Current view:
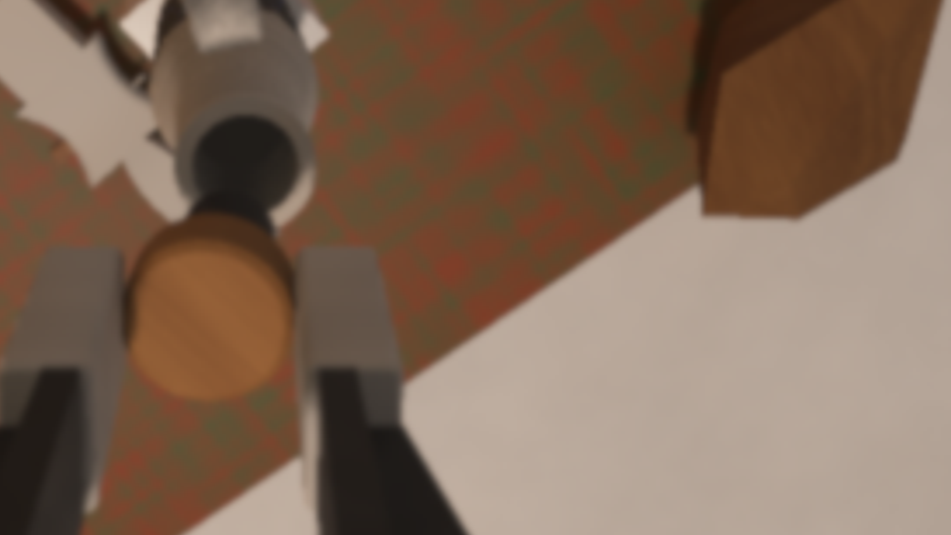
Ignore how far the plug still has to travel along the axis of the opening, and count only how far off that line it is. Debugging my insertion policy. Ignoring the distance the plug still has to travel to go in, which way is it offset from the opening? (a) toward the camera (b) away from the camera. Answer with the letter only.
b
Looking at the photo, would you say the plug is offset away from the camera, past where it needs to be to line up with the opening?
Yes
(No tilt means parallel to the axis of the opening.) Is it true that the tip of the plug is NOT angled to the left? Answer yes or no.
yes
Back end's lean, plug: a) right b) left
b
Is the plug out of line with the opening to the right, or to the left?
left
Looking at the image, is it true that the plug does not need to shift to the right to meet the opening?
No
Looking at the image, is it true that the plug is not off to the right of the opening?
Yes
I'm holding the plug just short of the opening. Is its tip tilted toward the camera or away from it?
Toward the camera.
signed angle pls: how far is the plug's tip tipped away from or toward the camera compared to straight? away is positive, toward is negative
-3°
